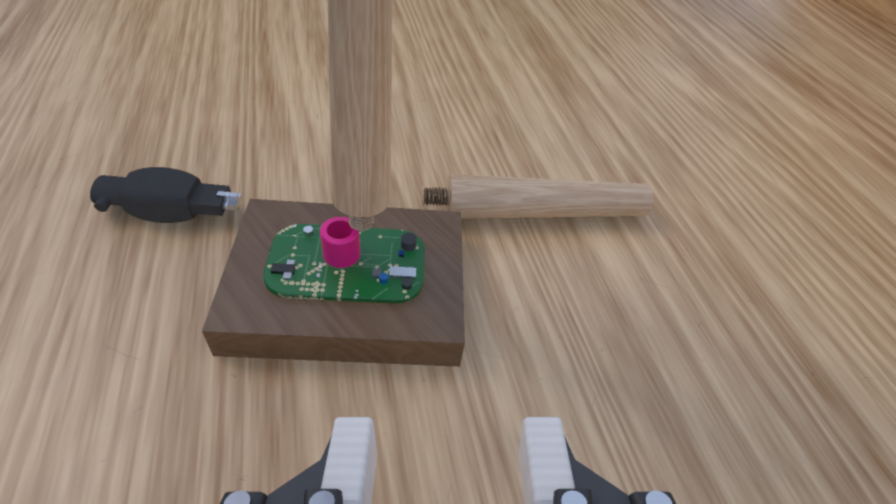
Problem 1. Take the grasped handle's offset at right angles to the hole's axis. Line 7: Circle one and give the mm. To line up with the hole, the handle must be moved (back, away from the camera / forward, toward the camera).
Forward, toward the camera, 1.9 mm
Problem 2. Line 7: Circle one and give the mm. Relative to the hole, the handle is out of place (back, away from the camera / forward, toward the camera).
Back, away from the camera, 1.9 mm
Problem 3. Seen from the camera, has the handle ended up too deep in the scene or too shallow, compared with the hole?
Too deep
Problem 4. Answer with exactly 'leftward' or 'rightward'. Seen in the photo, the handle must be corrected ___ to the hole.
leftward
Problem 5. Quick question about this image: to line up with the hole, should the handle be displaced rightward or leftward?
It should be displaced leftward.
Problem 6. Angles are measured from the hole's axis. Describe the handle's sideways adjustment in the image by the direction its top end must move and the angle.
Left, 2°
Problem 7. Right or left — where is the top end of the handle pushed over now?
It is pushed over to the right.
